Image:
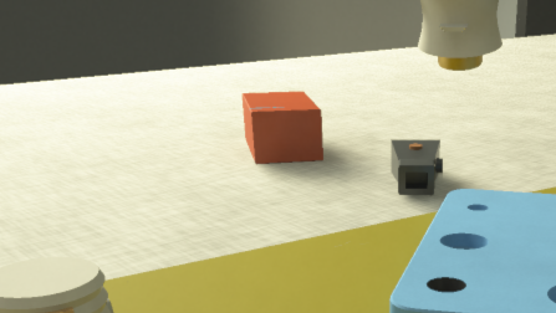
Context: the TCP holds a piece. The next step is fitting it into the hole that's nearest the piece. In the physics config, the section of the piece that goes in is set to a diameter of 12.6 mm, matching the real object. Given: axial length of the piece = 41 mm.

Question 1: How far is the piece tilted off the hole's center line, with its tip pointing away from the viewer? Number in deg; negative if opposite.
11
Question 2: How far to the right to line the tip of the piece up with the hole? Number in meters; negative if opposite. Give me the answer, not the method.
-0.0019
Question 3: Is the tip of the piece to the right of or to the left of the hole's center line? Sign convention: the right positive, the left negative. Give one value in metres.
0.0019
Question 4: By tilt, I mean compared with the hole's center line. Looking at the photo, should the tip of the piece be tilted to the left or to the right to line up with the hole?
To the left.
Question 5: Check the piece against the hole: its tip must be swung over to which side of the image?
Left
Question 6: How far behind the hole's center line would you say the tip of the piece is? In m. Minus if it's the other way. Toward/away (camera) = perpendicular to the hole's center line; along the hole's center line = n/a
-0.0010
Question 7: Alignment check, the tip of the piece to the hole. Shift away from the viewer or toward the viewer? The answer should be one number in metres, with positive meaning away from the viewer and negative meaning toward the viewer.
0.0010
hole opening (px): (446, 284)
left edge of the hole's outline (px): (426, 284)
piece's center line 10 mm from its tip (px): (459, 27)
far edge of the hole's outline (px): (446, 277)
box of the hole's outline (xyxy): [426, 277, 466, 292]
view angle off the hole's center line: 67 degrees
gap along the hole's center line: 0.0685 m
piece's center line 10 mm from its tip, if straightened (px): (461, 26)
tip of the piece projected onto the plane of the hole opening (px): (452, 285)
